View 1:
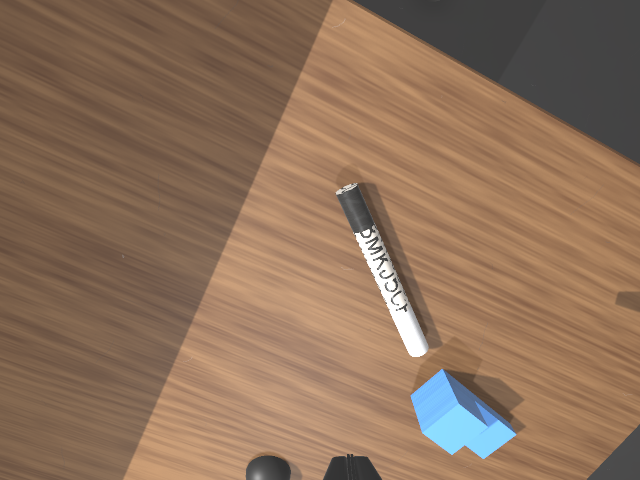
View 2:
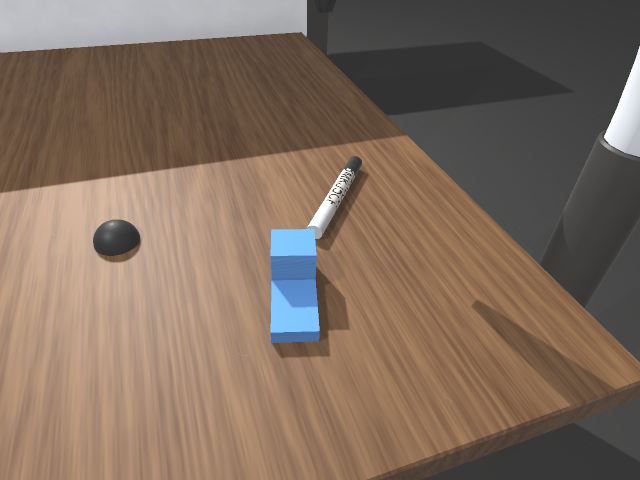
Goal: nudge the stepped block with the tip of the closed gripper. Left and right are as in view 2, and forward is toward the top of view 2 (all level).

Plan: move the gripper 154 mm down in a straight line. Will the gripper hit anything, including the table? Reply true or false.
false
